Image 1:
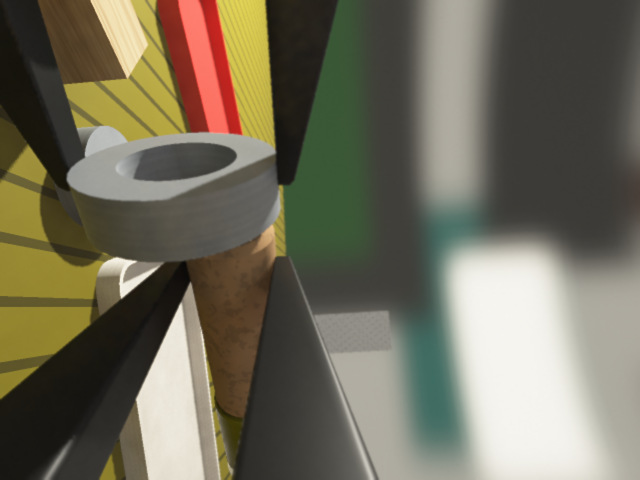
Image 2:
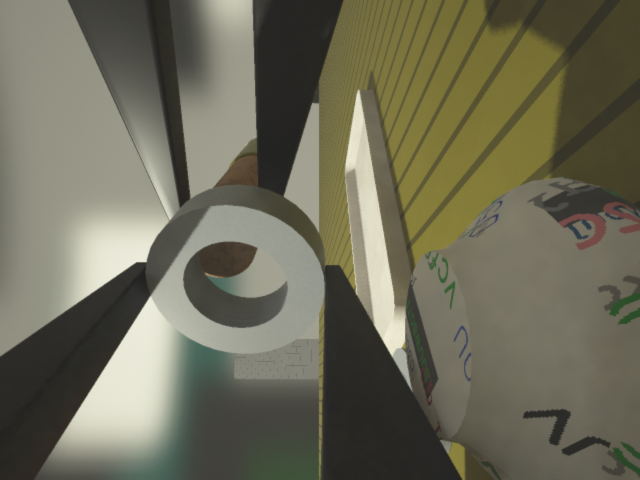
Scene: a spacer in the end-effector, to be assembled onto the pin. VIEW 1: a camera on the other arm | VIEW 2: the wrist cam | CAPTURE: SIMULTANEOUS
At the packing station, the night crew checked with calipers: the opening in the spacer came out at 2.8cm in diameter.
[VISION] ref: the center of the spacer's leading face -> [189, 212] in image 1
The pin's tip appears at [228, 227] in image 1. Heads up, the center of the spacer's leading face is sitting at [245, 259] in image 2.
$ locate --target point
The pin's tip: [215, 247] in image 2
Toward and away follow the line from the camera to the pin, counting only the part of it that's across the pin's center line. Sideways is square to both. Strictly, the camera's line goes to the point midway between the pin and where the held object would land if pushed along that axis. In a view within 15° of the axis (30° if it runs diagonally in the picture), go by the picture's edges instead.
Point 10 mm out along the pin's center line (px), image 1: [223, 193]
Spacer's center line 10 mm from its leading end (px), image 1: [181, 176]
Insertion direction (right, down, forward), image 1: [0.00, 0.85, 0.53]
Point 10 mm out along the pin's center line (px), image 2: [206, 264]
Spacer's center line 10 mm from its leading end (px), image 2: [239, 278]
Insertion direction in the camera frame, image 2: [0.03, -0.44, 0.90]
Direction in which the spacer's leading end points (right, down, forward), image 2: [0.02, -0.47, 0.88]
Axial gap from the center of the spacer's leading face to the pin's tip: 4 mm
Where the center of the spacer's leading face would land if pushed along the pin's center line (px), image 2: [248, 253]
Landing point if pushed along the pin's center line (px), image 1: [191, 225]
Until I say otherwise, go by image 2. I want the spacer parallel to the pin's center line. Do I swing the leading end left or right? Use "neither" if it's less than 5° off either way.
neither
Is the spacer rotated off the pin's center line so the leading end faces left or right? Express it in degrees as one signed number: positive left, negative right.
1
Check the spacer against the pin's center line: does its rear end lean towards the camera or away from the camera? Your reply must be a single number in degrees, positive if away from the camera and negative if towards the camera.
1
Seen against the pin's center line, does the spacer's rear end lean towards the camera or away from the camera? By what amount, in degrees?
Away, 1°
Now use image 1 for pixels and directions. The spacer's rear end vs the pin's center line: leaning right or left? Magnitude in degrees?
0°
